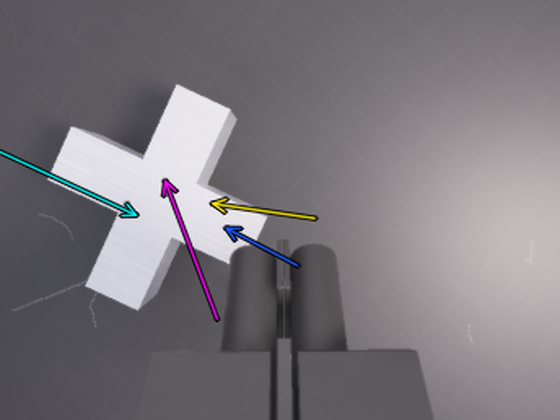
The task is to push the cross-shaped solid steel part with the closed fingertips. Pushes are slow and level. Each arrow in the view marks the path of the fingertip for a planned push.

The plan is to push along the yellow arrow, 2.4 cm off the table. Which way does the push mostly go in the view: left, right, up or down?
left

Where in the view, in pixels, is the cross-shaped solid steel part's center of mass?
(166, 197)

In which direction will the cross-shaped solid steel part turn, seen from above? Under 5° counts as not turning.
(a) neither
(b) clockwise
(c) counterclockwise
a
